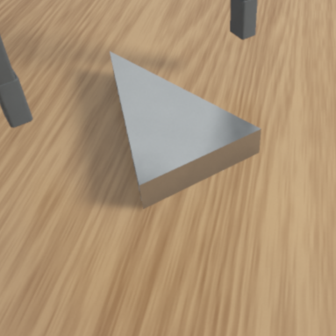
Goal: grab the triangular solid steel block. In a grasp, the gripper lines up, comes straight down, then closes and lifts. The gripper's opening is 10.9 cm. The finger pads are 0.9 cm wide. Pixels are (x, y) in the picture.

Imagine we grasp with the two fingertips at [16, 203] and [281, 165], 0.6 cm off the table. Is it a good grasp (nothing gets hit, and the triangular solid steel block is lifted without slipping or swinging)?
No
